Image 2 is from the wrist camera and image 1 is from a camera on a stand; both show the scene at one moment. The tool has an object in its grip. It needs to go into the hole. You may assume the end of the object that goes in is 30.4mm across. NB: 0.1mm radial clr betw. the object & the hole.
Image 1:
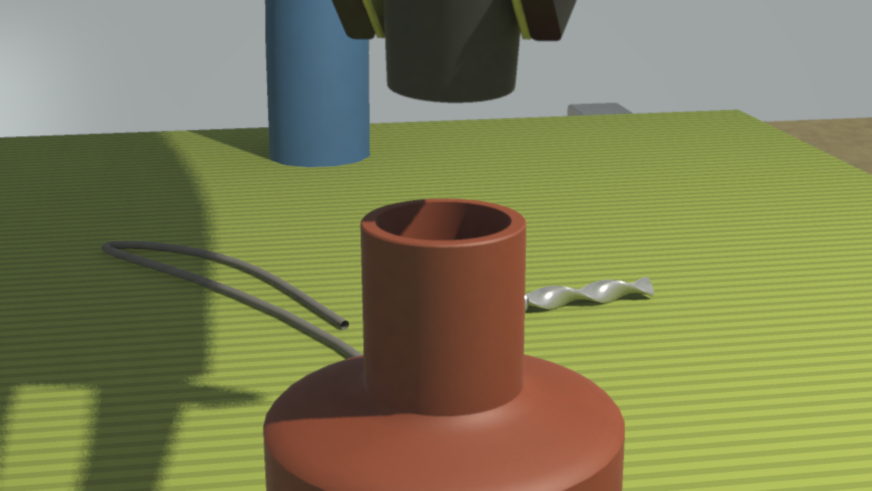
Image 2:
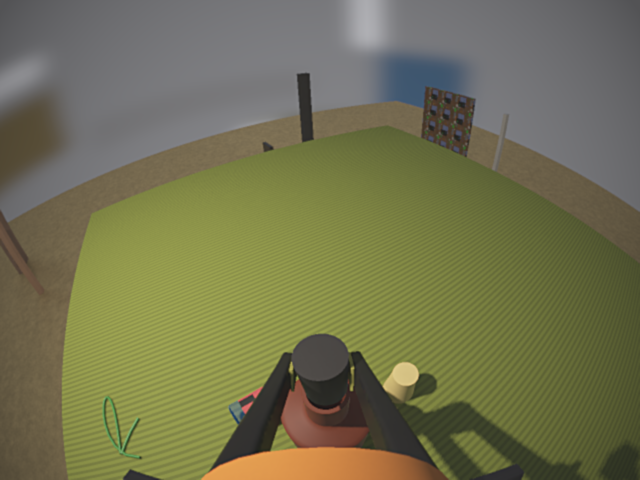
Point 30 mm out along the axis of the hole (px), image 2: (324, 375)
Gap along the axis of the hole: 29.3 mm
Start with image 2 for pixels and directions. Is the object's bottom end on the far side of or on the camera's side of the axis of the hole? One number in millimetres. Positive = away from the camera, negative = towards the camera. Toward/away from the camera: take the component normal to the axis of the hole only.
-7.5
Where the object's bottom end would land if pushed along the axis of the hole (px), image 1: (451, 211)
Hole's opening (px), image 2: (325, 391)
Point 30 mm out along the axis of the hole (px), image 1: (442, 87)
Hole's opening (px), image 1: (443, 220)
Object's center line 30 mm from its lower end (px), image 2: (321, 363)
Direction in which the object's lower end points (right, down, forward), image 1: [-0.02, 0.92, 0.39]
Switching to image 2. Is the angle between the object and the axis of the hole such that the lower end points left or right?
Right
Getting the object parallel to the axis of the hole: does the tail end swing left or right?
Right
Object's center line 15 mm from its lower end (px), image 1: (452, 17)
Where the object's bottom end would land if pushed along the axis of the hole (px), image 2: (327, 400)
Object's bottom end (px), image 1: (451, 84)
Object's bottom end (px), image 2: (326, 386)
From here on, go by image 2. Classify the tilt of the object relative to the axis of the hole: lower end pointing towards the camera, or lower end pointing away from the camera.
Towards
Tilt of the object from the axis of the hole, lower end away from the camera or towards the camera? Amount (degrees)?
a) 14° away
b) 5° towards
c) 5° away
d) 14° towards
b
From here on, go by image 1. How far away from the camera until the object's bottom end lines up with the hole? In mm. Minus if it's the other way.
-7.3
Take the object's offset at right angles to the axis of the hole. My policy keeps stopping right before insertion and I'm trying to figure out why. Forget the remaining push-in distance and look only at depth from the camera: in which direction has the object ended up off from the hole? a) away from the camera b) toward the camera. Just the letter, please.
a
